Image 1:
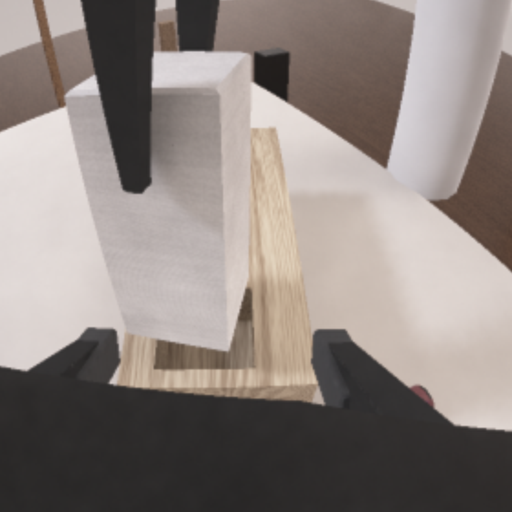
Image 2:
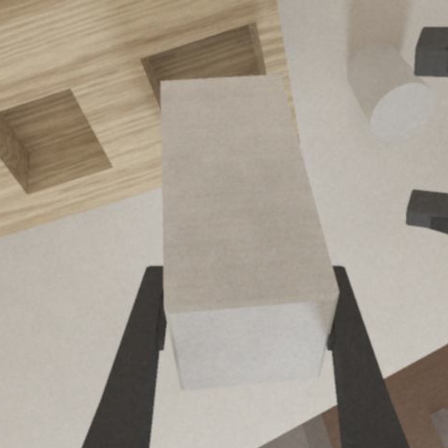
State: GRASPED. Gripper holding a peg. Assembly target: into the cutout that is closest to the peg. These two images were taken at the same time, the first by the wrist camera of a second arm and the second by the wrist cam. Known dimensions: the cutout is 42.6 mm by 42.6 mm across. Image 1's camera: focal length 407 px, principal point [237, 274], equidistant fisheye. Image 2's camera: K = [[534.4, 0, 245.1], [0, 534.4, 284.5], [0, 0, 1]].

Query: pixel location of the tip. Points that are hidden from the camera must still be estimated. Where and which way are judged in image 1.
[191, 305]
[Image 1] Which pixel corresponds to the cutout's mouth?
[205, 326]
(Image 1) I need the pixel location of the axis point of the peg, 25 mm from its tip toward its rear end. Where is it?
[185, 260]
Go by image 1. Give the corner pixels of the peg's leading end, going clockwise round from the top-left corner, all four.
[162, 268], [245, 280], [226, 350], [131, 333]
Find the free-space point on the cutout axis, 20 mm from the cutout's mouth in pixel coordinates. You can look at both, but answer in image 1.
[201, 299]
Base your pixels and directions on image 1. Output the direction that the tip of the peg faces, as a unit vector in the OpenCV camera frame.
[0.01, 0.72, 0.69]
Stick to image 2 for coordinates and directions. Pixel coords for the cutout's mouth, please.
[213, 92]
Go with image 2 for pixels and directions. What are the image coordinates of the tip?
[222, 126]
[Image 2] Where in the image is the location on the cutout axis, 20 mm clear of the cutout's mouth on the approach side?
[222, 123]
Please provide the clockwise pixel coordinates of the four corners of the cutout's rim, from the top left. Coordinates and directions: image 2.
[139, 58], [256, 21], [276, 121], [177, 152]
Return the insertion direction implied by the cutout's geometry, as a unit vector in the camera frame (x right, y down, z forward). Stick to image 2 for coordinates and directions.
[-0.20, -0.77, 0.61]
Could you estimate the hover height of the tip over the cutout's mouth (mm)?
15.4
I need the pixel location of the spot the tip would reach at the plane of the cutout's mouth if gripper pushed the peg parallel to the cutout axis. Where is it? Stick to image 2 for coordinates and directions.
[215, 103]
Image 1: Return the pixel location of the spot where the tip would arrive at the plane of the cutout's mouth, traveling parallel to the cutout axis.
[194, 326]
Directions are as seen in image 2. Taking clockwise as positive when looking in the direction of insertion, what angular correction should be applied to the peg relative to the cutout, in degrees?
-12°
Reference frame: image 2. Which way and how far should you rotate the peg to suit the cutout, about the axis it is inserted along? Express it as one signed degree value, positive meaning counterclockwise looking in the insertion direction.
+12°
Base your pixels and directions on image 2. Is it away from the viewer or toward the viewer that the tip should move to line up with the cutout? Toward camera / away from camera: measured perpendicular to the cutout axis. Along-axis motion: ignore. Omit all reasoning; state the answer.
Toward
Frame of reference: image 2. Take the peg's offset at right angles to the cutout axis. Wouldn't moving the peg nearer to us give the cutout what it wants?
Yes
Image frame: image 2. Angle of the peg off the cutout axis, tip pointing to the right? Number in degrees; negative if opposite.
+6
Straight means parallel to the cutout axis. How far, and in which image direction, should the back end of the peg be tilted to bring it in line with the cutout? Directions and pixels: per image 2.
6° to the right
